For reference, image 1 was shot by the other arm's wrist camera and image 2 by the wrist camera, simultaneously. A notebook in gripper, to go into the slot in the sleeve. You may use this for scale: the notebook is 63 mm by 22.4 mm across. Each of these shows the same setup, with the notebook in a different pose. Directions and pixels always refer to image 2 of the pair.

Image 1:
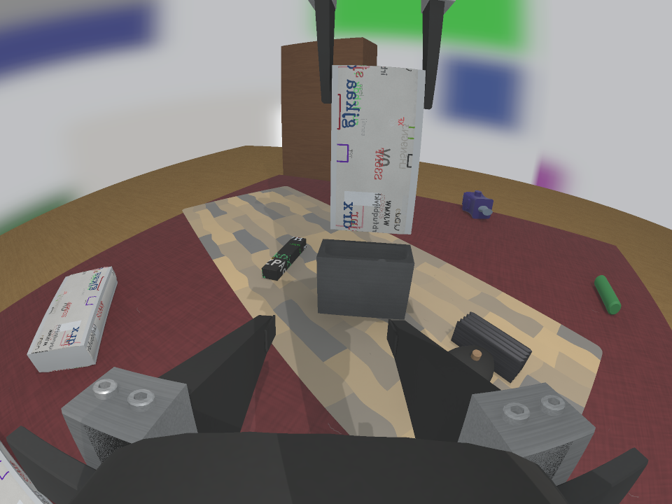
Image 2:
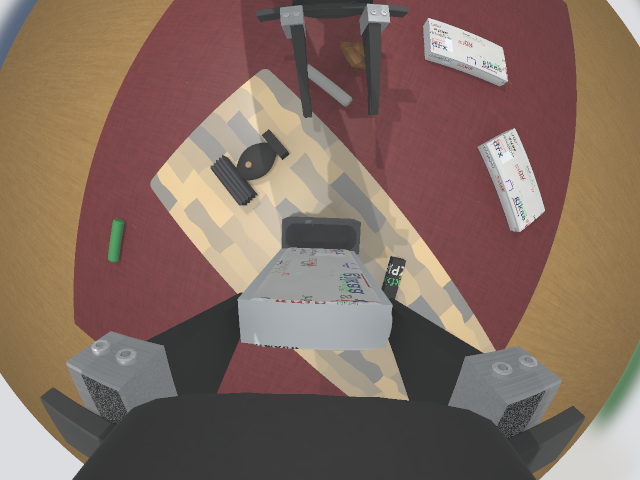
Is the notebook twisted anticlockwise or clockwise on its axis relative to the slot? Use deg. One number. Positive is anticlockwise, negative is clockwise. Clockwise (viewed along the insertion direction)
0.0
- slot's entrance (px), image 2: (320, 237)
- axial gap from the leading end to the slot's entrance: 11.3 mm

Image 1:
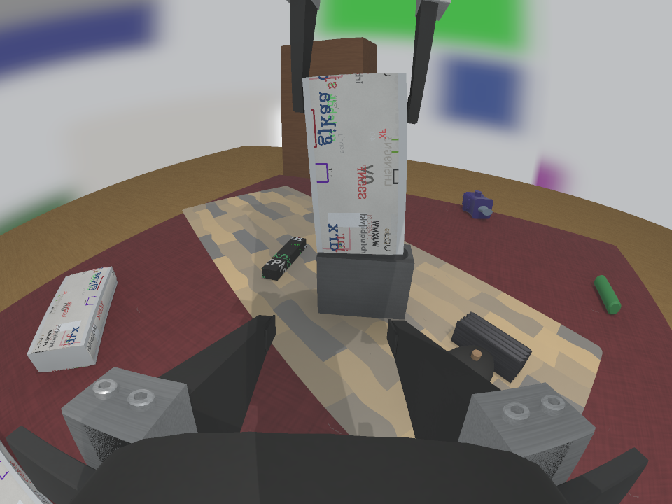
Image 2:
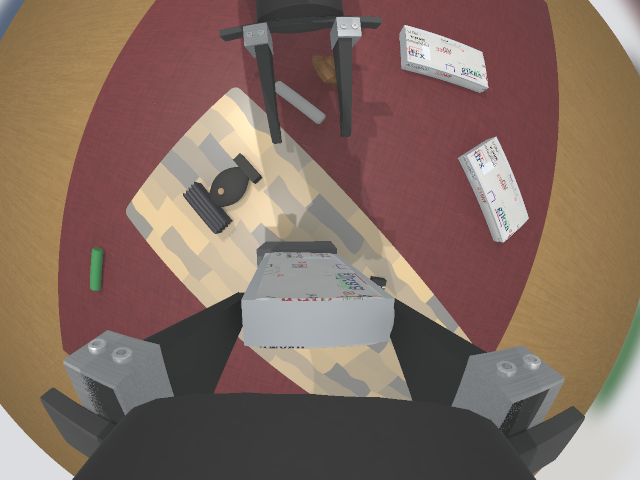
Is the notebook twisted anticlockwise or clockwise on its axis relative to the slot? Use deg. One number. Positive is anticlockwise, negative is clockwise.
-2.2
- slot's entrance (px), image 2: (296, 265)
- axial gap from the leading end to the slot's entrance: 3.4 mm

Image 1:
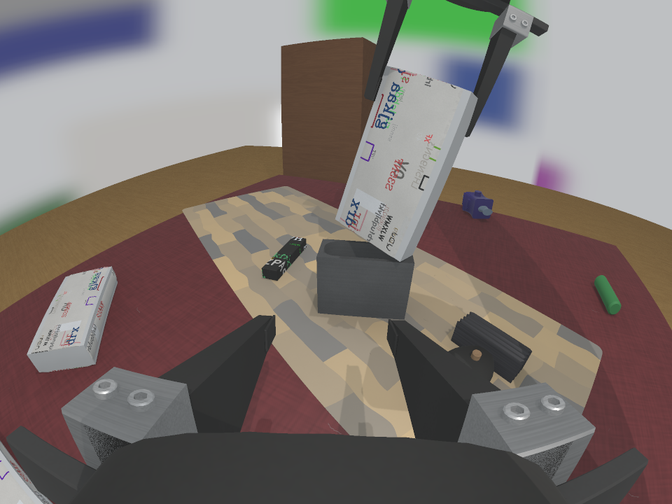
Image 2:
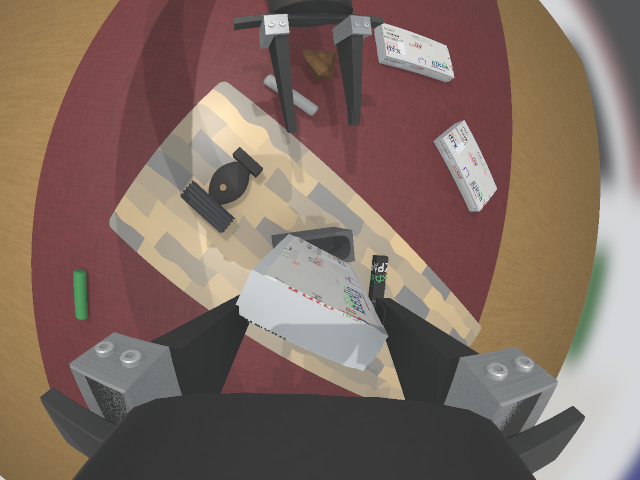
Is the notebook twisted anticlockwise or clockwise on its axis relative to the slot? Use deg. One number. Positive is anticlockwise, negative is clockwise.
-34.2
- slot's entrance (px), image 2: (317, 251)
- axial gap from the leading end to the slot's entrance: 8.9 mm
